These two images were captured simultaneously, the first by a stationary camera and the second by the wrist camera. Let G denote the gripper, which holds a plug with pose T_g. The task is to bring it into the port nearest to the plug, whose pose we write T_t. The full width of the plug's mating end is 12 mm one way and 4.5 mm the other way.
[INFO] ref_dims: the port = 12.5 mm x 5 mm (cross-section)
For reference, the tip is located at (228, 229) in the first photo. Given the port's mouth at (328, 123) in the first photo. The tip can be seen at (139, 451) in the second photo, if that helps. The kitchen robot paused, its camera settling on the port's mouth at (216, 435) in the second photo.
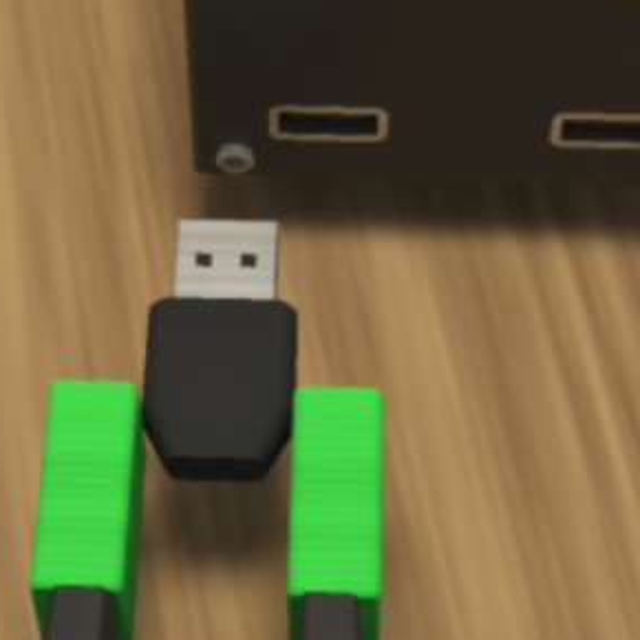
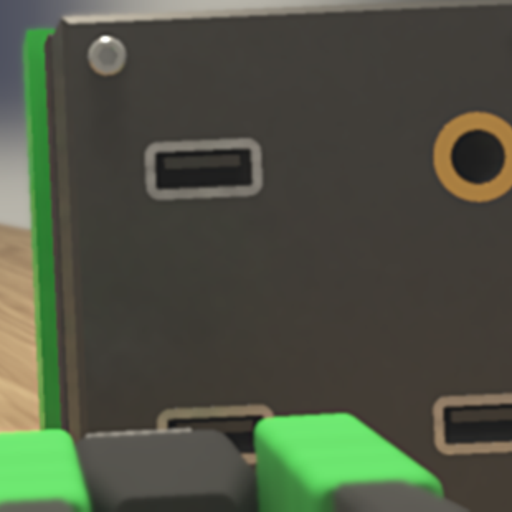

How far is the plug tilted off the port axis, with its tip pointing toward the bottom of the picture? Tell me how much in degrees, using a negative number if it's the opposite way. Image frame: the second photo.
0

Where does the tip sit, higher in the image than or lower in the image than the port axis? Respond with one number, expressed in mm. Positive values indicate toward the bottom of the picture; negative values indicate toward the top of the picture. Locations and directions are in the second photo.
-2

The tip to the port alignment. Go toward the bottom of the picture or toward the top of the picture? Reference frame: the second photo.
down

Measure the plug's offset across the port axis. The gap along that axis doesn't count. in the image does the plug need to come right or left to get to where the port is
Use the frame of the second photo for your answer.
right

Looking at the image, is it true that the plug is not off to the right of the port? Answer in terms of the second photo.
Yes
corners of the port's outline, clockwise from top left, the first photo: (277, 111), (378, 113), (377, 136), (278, 133)
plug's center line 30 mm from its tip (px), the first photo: (216, 456)
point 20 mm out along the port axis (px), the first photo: (324, 262)
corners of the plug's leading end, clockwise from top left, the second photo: (85, 434), (191, 428), (193, 468), (87, 473)
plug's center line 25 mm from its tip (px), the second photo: (167, 508)
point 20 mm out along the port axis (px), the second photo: (245, 473)
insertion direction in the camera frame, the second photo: [-0.01, 0.03, 1.00]
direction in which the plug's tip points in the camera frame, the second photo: [-0.01, 0.03, 1.00]
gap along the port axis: 17 mm
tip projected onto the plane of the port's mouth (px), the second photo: (125, 420)
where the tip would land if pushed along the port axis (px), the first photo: (235, 110)
